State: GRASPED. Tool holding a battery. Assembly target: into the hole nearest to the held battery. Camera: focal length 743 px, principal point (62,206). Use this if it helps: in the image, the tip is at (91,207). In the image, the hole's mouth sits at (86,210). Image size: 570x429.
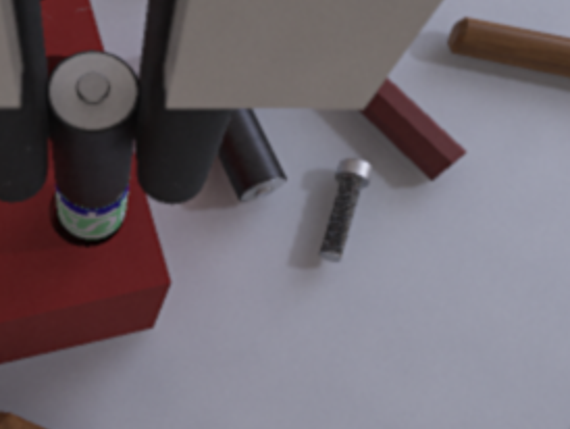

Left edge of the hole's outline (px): (48,211)
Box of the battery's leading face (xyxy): [58, 176, 125, 238]
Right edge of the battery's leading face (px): (125,206)
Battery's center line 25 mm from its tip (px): (92,158)
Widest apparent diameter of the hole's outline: 76 px
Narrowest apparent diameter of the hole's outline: 71 px
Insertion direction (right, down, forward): [0.04, 0.35, 0.94]
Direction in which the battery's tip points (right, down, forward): [0.03, 0.35, 0.94]
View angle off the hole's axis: 20 degrees
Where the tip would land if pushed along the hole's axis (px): (91,211)
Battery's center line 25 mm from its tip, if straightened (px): (91,158)
